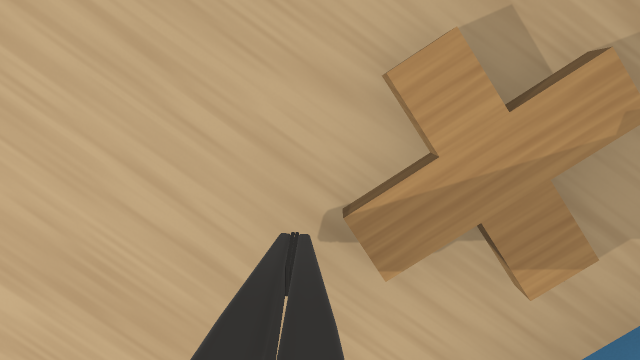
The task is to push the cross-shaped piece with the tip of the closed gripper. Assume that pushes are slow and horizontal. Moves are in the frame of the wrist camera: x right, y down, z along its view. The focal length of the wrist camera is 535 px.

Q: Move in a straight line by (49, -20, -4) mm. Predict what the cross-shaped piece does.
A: It slides along with almost no turn.

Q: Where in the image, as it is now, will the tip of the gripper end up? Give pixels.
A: (449, 182)

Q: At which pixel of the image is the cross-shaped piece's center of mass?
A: (487, 165)
